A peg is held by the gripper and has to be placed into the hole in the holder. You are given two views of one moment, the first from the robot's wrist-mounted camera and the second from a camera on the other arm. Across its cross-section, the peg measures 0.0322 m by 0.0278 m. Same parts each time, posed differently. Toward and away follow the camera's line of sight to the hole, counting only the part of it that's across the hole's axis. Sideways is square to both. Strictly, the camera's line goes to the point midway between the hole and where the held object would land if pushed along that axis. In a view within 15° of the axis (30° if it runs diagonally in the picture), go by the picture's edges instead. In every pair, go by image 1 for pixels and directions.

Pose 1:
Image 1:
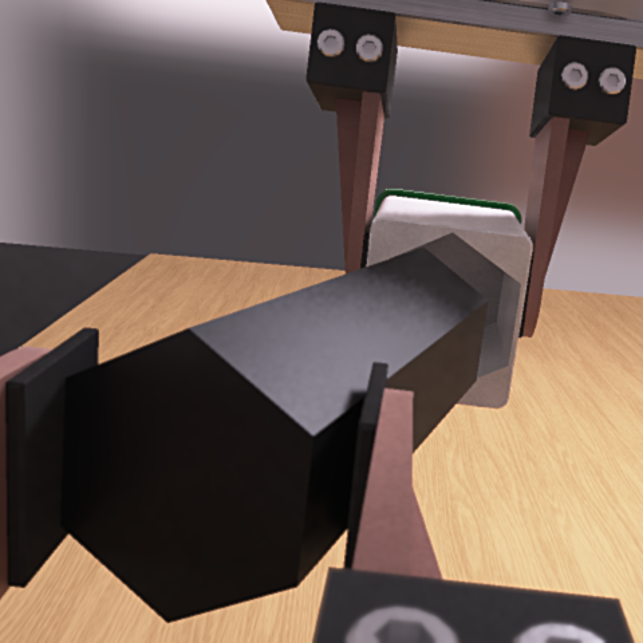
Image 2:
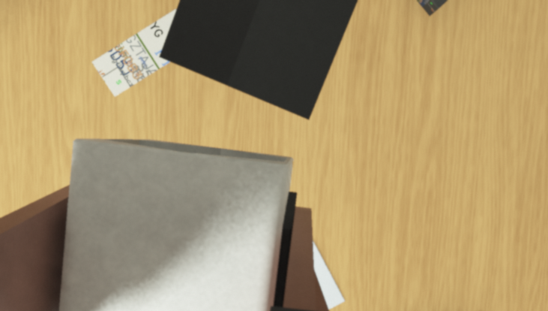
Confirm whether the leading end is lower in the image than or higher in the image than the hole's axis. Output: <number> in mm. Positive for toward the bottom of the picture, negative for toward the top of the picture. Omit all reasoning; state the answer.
-1
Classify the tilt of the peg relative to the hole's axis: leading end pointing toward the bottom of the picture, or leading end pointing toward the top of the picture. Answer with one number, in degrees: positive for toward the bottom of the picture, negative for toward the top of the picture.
4
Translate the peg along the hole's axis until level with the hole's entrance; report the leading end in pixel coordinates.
(414, 312)

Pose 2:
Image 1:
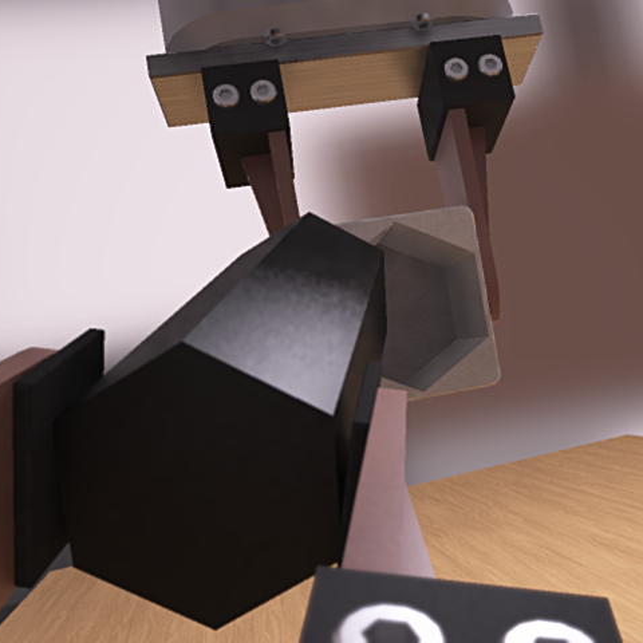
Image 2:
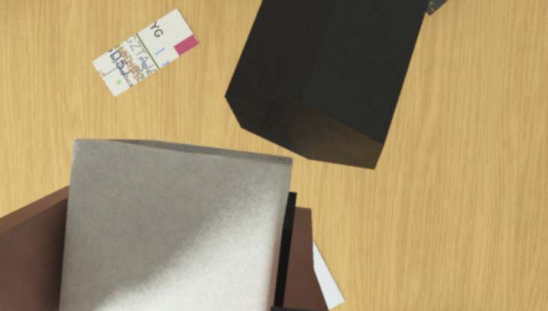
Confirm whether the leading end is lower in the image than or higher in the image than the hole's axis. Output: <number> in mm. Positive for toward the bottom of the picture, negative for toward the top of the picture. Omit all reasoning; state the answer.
-2
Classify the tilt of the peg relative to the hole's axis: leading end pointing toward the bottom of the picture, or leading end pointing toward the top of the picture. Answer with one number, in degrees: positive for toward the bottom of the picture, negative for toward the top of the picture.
-18
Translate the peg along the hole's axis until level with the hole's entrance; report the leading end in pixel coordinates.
(314, 294)

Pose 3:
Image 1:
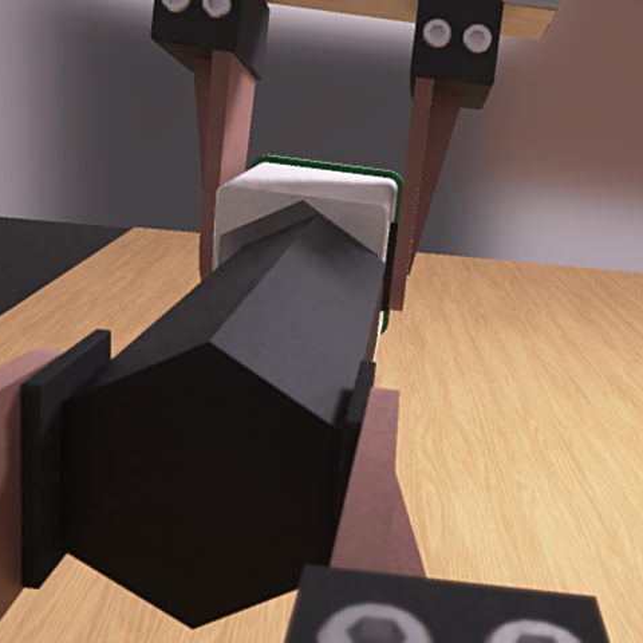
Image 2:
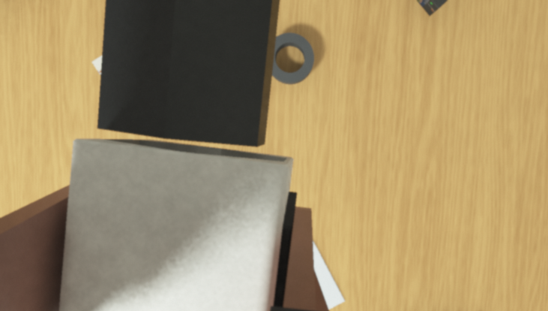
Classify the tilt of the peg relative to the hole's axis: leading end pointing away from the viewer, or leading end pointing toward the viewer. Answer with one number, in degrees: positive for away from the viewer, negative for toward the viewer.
2
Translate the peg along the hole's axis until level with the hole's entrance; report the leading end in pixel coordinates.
(312, 291)

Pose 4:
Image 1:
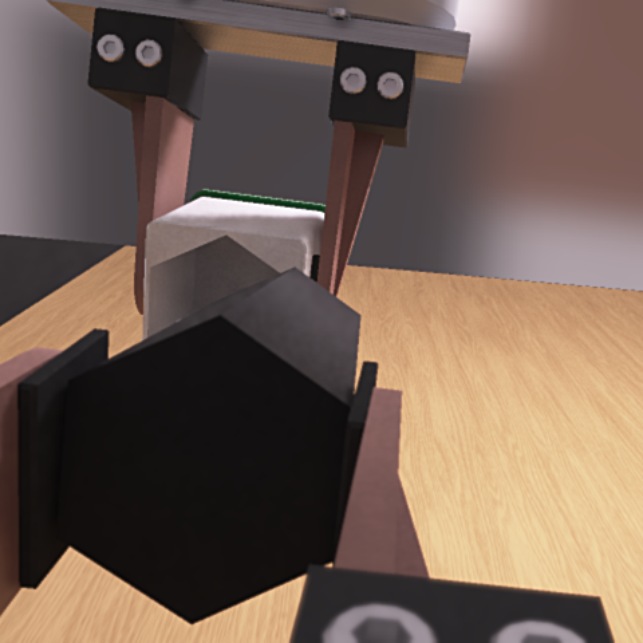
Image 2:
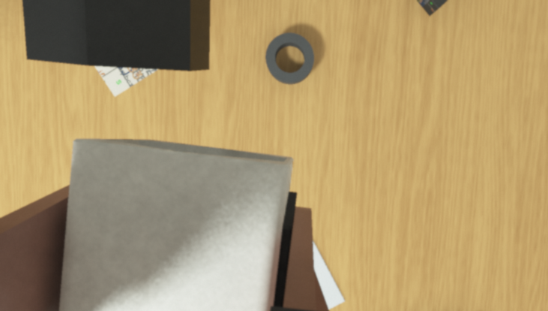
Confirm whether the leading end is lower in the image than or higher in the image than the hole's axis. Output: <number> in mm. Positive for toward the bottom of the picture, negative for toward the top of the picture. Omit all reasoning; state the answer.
2
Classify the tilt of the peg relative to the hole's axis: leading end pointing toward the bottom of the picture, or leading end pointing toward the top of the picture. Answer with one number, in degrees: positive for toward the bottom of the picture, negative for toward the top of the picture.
9
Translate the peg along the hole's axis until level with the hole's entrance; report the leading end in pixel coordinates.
(297, 327)
